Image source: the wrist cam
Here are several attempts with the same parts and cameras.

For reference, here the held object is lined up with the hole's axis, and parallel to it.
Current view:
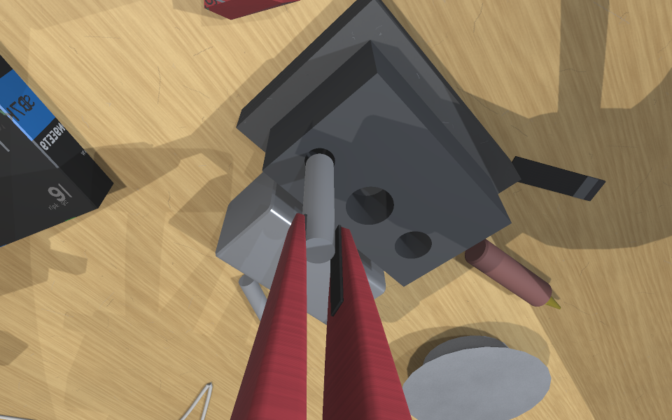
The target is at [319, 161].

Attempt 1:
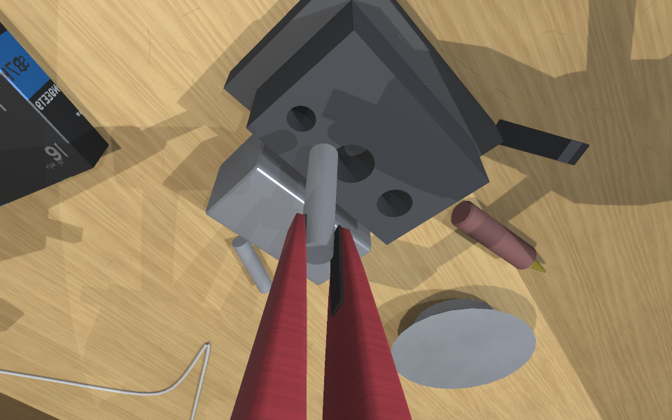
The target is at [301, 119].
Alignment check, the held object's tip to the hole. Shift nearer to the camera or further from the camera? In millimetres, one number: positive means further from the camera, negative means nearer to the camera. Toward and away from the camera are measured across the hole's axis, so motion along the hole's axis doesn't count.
-2.6

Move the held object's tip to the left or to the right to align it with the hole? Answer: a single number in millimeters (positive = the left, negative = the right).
8.6

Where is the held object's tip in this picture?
[323, 154]

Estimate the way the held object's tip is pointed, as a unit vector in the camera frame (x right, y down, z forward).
[0.03, -0.72, 0.69]

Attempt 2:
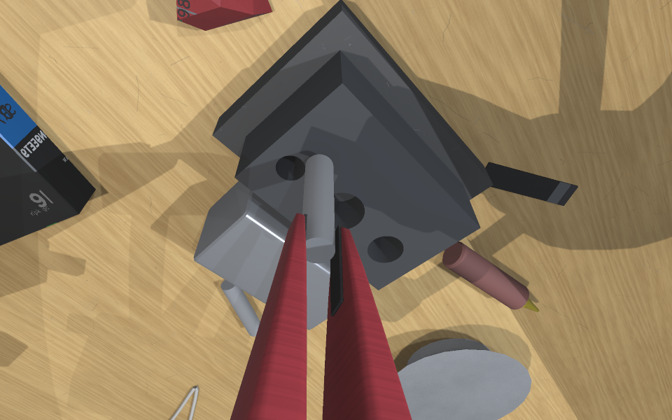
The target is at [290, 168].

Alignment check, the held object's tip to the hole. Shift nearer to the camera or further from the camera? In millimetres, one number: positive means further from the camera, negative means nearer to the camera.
5.0

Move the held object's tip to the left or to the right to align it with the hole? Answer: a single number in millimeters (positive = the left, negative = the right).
9.8

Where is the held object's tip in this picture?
[319, 166]

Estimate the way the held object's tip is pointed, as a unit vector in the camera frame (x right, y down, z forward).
[-0.02, -0.61, 0.79]

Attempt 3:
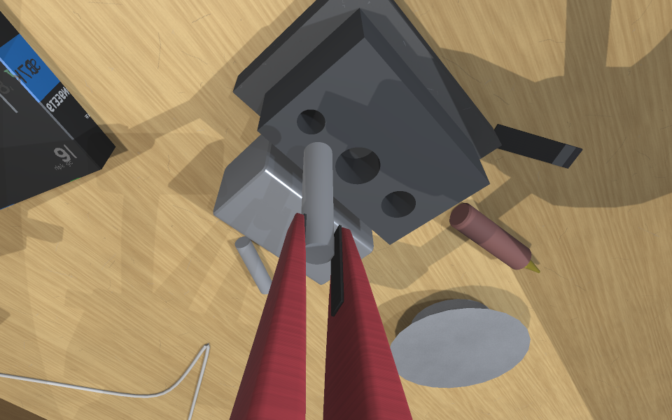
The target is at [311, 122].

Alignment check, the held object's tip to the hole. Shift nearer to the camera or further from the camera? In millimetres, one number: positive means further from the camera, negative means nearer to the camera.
1.0

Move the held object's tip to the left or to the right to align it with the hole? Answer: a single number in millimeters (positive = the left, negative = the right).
2.8

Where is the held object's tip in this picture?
[318, 153]

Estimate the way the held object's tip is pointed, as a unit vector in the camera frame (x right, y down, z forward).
[-0.02, -0.73, 0.68]

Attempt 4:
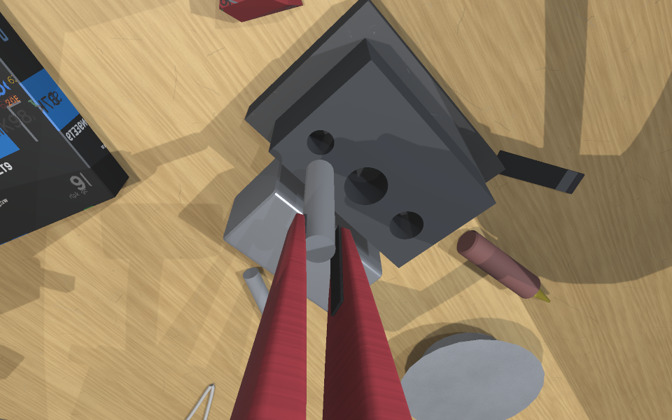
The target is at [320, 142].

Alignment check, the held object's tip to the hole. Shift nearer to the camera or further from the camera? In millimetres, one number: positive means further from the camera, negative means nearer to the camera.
0.0

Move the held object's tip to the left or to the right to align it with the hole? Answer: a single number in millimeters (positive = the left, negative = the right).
0.0

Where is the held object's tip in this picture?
[319, 171]

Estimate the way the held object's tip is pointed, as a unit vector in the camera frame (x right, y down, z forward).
[-0.02, -0.56, 0.83]

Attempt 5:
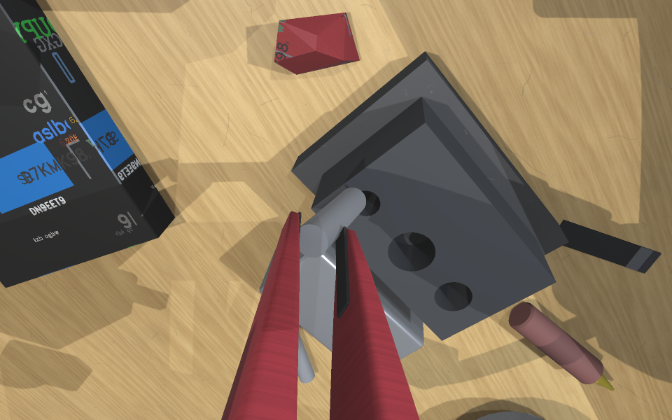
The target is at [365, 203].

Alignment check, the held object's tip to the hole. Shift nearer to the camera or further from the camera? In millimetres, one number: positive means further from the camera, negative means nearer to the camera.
3.4

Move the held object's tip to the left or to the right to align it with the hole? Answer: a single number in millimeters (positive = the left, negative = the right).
-4.6

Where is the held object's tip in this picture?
[353, 200]

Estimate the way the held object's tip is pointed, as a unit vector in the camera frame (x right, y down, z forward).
[0.30, -0.28, 0.91]
